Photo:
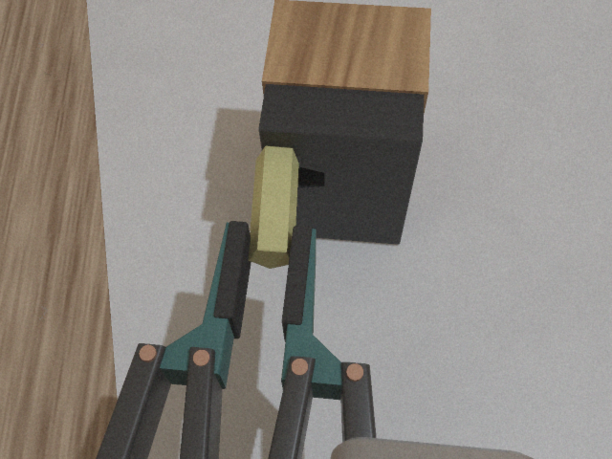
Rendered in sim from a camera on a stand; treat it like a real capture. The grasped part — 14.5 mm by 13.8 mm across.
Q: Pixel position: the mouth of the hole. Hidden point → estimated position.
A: (306, 178)
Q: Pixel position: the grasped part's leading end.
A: (277, 156)
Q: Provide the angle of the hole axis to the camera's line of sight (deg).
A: 59.8°
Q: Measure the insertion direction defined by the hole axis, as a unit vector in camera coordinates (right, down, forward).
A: [0.10, -0.89, 0.44]
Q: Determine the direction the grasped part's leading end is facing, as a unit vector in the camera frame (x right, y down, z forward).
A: [0.04, -0.89, 0.46]
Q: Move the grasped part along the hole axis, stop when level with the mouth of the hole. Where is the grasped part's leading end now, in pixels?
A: (278, 155)
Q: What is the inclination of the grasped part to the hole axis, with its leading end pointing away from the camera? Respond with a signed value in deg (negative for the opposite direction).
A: 1.5
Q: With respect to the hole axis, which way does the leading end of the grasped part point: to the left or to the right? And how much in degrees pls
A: left, 3.5°
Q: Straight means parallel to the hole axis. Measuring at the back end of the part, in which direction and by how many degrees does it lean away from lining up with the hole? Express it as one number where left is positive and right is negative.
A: -3.5°
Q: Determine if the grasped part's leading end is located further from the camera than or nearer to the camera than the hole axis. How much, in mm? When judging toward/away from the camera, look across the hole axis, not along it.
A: nearer, 12.7 mm
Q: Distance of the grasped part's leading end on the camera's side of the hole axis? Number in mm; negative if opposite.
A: 12.7
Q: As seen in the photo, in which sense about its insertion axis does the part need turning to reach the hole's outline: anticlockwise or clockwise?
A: clockwise
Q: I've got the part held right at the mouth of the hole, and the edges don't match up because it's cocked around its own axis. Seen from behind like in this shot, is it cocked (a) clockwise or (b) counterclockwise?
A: b
